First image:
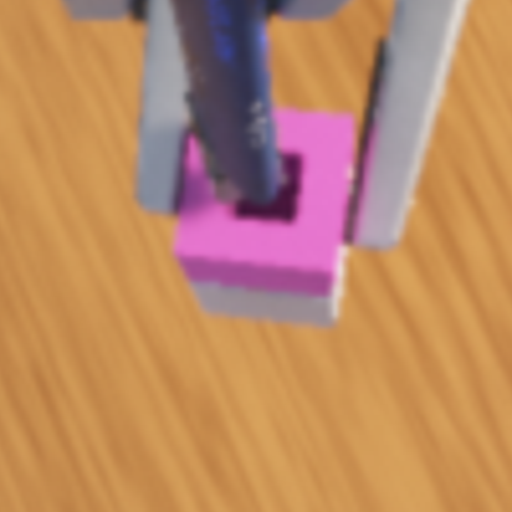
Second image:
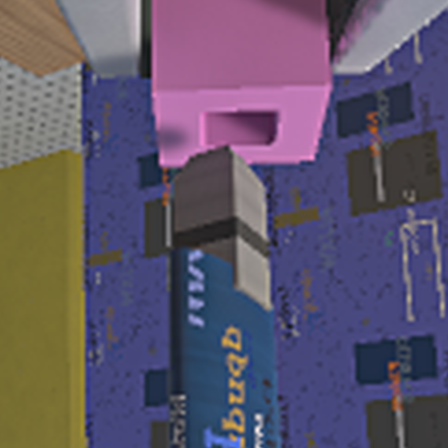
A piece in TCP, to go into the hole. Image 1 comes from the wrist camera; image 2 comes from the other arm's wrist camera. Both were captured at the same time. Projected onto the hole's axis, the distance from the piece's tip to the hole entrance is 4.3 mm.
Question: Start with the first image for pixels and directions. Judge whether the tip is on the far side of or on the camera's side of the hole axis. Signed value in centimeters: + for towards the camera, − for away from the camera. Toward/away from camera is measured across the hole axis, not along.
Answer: -0.09
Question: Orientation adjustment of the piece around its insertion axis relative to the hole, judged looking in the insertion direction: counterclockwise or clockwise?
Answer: clockwise
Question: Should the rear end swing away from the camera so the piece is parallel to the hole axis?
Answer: no
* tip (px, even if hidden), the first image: [241, 174]
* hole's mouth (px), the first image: [263, 185]
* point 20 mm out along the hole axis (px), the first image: [255, 141]
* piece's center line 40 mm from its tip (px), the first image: [219, 38]
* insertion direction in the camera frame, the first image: [0.20, 0.19, 0.96]
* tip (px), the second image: [218, 159]
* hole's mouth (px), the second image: [238, 129]
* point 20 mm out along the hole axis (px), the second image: [245, 269]
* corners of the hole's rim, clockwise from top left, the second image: [199, 112], [280, 109], [275, 144], [200, 147]
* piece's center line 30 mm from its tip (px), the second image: [226, 373]
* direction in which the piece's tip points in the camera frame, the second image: [0.01, -0.92, 0.40]
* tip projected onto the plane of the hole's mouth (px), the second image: [217, 130]
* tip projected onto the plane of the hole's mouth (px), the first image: [243, 183]
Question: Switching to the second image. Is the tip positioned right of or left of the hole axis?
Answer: left
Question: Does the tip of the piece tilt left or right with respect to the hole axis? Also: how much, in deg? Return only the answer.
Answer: 0 degrees
